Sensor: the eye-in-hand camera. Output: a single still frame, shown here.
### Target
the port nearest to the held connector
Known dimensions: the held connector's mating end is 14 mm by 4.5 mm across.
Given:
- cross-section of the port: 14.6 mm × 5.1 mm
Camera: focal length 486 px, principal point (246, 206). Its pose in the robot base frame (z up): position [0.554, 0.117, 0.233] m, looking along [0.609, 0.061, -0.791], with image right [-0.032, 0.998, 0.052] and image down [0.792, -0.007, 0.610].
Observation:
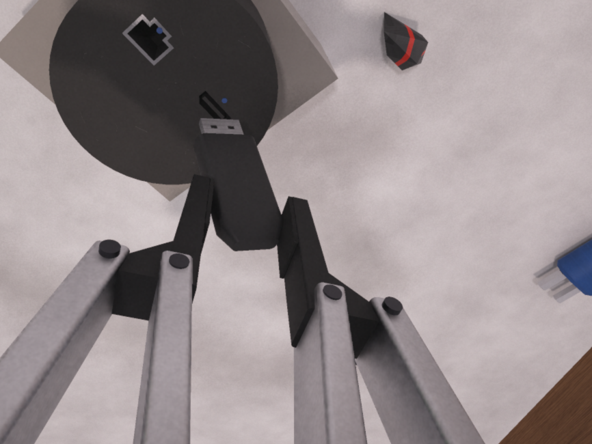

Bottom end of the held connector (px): (218, 123)
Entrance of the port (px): (213, 108)
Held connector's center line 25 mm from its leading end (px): (234, 177)
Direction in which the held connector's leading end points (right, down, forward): [-0.25, -0.80, 0.55]
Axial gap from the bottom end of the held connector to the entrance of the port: 13 mm
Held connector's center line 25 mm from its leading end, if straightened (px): (218, 161)
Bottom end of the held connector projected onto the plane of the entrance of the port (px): (217, 106)

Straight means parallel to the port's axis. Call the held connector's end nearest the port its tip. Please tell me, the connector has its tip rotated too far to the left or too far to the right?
Too far to the left.

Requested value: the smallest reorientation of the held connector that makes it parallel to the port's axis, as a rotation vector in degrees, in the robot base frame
[12, -17, 0]

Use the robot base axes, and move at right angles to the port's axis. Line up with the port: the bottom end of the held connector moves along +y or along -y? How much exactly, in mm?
2 mm -y

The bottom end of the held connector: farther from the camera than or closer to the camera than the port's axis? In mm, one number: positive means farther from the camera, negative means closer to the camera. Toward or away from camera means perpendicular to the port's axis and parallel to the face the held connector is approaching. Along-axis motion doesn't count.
-1

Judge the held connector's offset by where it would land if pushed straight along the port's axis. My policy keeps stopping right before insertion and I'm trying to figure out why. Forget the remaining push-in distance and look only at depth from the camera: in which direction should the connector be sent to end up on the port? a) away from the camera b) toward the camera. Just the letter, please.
a

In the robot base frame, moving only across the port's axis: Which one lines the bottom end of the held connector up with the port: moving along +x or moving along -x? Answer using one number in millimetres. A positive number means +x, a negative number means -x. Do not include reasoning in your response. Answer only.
+1

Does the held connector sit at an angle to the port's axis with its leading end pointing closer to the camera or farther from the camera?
Closer

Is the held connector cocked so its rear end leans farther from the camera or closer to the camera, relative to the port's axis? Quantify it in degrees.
17.0 deg farther

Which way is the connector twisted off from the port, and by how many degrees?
Counterclockwise, 35.9°

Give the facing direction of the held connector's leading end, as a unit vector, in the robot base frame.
[-0.29, -0.21, -0.94]
